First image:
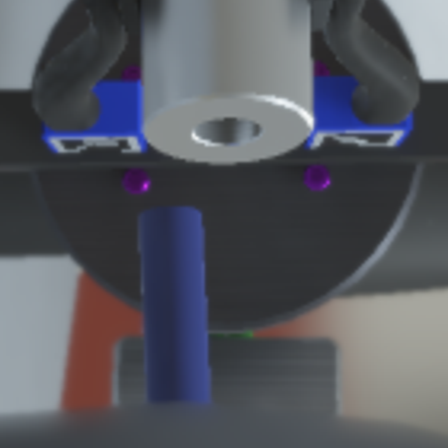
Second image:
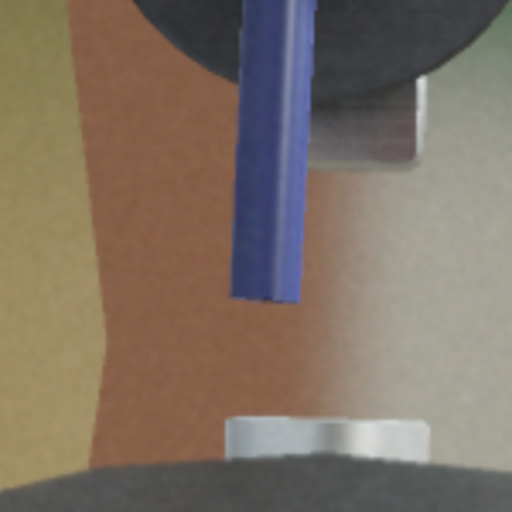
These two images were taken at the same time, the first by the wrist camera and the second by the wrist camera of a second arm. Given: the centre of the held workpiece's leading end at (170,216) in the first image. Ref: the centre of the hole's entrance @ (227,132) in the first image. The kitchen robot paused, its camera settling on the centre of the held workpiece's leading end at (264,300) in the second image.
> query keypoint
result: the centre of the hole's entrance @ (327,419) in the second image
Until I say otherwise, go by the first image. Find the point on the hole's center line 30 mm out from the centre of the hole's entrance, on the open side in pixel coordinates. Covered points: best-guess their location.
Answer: (232,380)
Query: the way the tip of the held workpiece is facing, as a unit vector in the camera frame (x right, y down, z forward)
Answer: [-0.04, -0.99, 0.12]
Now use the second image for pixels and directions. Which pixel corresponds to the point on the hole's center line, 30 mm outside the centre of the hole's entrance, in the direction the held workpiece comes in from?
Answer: (336,106)
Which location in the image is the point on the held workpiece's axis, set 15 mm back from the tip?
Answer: (272,147)
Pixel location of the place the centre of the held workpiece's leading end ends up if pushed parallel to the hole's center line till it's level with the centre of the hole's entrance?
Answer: (262,418)
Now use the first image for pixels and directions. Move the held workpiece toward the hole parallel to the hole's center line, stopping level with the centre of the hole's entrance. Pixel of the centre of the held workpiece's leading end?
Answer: (168,116)
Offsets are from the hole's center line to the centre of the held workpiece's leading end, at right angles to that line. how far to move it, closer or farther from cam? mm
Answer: farther, 4.9 mm
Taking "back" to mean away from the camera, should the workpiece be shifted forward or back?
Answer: back
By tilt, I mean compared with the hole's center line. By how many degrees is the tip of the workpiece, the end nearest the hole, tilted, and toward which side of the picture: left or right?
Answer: 2° to the left
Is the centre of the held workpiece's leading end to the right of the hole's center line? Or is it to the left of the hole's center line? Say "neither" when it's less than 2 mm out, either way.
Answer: left
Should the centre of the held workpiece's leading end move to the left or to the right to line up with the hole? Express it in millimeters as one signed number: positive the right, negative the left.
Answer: 6.8
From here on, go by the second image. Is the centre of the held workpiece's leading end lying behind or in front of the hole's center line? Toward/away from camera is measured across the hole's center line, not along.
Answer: behind
